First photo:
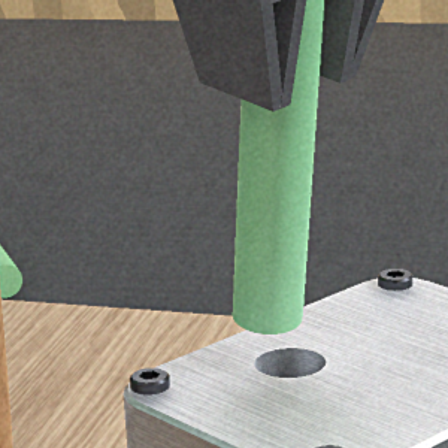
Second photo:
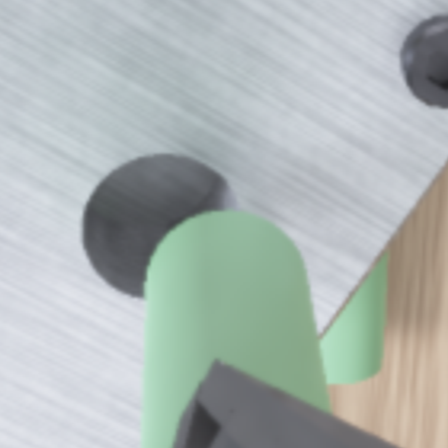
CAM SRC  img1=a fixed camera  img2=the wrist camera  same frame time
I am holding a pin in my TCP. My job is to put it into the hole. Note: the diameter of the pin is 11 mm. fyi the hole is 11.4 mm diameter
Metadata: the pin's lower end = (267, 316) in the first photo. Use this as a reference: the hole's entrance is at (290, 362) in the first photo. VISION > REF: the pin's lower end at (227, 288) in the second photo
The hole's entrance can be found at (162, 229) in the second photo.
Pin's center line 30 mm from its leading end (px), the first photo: (277, 140)
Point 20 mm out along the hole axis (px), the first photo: (286, 243)
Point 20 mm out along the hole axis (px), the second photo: (195, 368)
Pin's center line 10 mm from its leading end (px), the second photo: (231, 343)
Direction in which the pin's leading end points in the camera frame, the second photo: [-0.07, -0.45, 0.89]
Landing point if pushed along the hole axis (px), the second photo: (214, 241)
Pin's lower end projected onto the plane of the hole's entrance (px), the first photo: (268, 358)
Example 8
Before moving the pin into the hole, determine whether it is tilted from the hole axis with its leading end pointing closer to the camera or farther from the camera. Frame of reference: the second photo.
Farther
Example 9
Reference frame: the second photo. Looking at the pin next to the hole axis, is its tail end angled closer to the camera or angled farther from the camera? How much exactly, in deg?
Closer, 8 degrees
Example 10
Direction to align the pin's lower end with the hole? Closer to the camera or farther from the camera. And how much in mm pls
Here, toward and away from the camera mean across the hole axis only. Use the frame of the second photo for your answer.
Closer, 2.0 mm
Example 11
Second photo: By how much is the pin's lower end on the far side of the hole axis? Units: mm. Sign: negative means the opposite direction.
2.0
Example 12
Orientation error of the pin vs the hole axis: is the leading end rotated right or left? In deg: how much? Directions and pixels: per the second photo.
Right, 4 degrees
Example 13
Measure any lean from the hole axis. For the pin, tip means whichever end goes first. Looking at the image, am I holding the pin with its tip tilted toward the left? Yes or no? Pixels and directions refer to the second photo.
No
